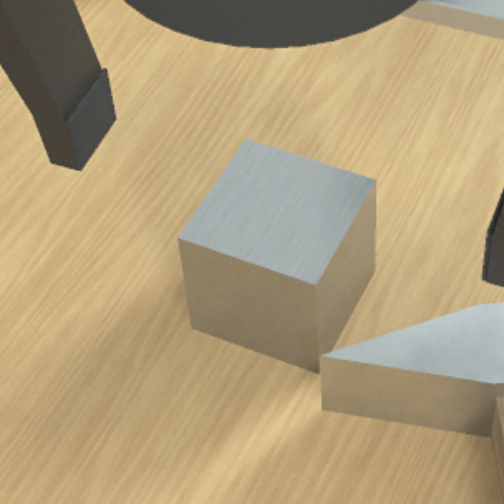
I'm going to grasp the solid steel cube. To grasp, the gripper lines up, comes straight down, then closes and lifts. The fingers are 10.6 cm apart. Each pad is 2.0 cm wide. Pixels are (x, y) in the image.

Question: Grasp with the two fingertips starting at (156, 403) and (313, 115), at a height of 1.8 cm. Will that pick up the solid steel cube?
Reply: Yes
